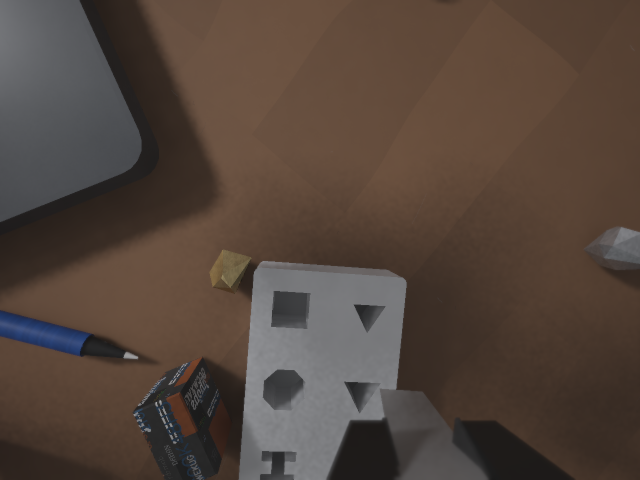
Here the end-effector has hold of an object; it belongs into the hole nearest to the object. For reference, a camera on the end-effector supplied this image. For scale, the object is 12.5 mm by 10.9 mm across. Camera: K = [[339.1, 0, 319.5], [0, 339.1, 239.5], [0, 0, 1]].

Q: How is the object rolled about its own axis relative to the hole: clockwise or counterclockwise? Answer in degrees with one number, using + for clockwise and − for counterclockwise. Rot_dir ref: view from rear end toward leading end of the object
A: -3
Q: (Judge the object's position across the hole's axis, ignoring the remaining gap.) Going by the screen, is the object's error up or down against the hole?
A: The error is down on the screen.
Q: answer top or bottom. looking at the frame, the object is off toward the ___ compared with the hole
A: bottom
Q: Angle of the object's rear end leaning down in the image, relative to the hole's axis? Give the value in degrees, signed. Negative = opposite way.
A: -17
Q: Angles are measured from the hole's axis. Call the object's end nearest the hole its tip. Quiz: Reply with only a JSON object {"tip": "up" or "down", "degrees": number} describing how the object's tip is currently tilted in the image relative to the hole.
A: {"tip": "down", "degrees": 17}
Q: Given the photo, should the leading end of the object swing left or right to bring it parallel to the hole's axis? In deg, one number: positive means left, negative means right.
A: 12
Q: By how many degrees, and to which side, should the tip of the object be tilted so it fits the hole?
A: 12° to the left
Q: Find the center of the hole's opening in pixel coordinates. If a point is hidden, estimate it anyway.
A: [368, 314]
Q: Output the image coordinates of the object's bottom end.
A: [401, 403]
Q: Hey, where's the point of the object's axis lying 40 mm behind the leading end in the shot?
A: [422, 456]
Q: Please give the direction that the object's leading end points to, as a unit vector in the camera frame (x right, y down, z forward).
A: [0.13, 0.22, 0.97]
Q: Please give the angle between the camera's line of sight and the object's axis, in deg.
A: 13 degrees
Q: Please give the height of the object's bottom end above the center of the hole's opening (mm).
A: 52.7 mm
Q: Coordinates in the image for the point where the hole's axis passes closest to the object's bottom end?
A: [409, 365]
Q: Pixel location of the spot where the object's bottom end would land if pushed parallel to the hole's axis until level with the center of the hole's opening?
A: [363, 339]
